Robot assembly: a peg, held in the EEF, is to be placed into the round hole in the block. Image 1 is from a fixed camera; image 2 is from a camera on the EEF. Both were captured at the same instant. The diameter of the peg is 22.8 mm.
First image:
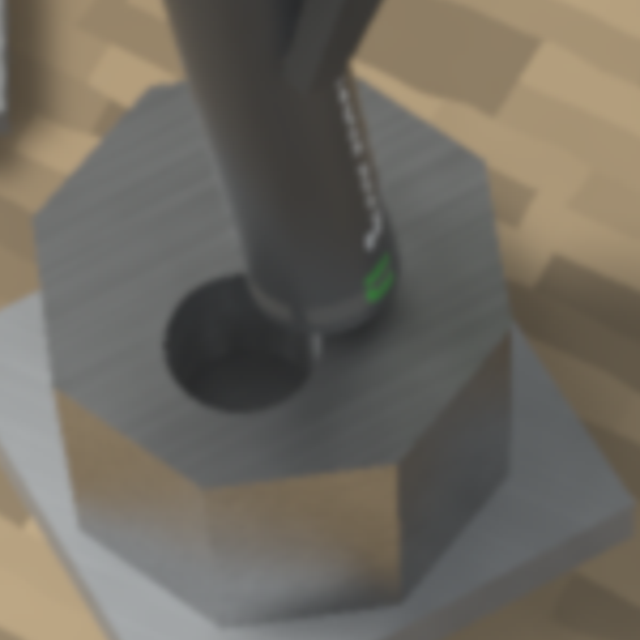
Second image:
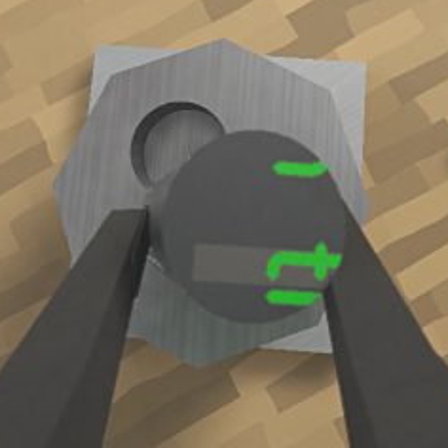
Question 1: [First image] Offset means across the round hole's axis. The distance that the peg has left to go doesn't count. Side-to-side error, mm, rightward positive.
13.2 mm

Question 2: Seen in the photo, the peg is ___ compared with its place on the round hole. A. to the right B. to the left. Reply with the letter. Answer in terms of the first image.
A

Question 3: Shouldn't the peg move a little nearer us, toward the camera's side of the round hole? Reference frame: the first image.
Yes

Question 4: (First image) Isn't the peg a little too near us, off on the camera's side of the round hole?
No

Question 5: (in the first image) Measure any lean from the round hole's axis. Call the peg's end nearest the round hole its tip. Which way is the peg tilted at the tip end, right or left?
Right

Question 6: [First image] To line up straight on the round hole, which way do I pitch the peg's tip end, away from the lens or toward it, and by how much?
Away from the lens, 7°

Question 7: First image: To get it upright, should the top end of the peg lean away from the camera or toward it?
toward
